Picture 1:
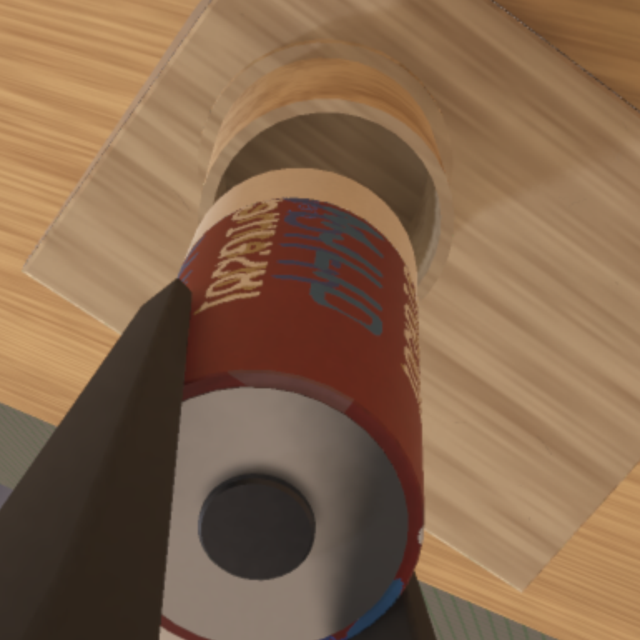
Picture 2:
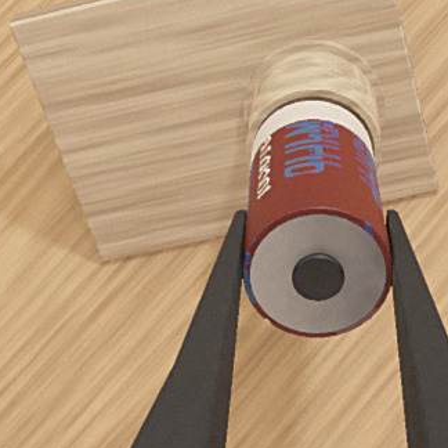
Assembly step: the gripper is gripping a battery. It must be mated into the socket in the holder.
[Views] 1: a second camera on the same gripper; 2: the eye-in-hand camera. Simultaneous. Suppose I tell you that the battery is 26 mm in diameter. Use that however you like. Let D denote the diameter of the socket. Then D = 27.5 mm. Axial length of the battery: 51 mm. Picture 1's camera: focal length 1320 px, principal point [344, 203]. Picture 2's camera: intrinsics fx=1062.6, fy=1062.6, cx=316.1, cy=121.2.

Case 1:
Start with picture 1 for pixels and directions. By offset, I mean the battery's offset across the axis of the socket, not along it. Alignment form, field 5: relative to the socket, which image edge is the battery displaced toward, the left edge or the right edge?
Left edge
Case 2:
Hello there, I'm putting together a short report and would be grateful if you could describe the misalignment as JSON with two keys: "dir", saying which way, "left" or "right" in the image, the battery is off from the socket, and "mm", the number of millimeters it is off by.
{"dir": "left", "mm": 2.8}
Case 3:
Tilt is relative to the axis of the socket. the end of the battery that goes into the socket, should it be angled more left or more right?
left
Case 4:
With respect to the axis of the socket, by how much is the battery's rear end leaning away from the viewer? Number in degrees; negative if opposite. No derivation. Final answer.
1
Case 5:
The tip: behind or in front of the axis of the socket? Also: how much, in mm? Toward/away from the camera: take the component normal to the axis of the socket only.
2.9 mm behind
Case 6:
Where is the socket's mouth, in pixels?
[326, 223]
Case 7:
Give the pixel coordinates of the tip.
[302, 276]
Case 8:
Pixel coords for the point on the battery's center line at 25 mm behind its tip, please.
[284, 376]
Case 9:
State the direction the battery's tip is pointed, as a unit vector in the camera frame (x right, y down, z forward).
[0.04, -0.33, 0.94]
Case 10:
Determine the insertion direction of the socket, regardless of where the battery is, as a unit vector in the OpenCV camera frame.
[-0.02, -0.32, 0.95]
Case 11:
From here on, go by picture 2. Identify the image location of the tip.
[312, 156]
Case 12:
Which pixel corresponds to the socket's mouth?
[313, 151]
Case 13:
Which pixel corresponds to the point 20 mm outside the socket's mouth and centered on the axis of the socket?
[313, 195]
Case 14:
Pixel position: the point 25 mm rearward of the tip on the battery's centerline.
[314, 209]
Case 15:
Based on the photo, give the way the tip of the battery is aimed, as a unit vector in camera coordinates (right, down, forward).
[-0.02, -0.38, 0.92]
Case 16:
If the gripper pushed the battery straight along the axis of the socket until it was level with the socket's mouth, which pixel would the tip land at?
[312, 135]
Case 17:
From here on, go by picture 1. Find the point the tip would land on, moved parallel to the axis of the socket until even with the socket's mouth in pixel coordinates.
[303, 245]
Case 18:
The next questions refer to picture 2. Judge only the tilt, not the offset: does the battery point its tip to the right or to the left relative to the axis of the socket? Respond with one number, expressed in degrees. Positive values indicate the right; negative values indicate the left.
-1
